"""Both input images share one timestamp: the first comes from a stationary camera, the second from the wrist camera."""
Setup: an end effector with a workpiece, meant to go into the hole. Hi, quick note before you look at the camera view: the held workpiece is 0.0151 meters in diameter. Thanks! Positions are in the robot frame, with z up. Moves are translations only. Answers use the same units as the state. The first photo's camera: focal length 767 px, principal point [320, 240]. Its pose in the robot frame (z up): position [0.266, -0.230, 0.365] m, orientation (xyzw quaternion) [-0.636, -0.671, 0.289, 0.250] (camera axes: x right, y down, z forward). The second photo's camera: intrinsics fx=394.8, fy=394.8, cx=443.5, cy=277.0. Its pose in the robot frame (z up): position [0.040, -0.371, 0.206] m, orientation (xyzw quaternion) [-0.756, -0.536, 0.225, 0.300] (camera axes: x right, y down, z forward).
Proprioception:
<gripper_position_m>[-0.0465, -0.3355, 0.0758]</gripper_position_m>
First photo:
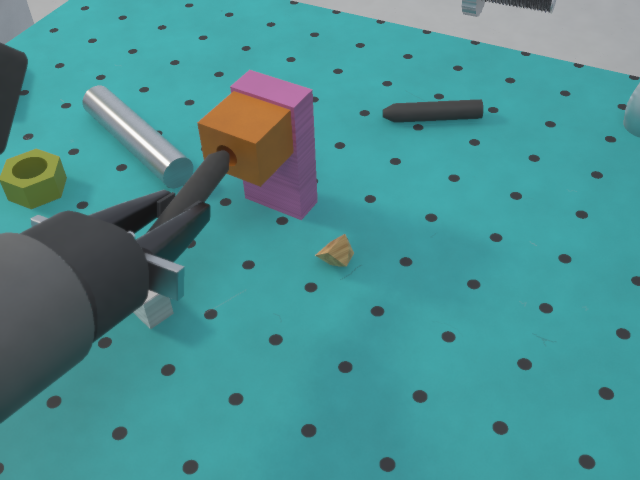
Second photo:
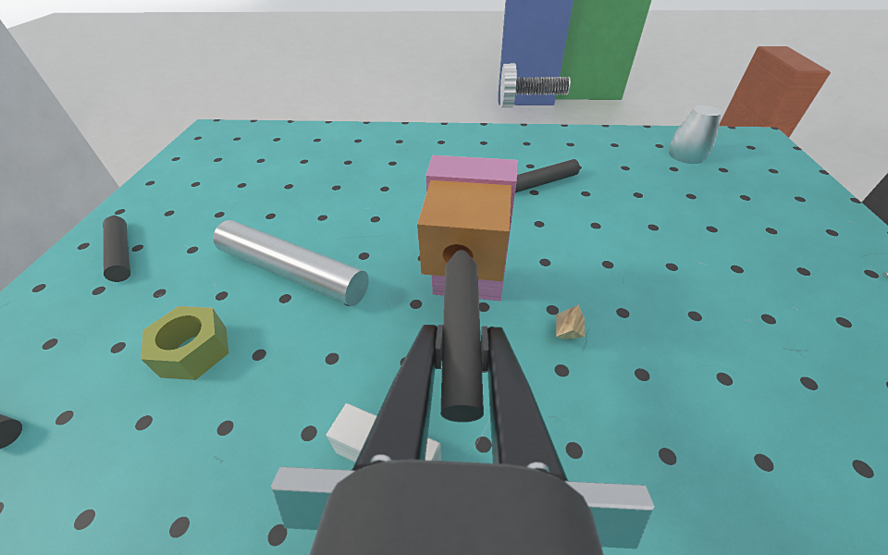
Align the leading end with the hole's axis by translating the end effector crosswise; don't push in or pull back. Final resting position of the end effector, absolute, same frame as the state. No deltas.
[-0.0474, -0.3373, 0.0714]
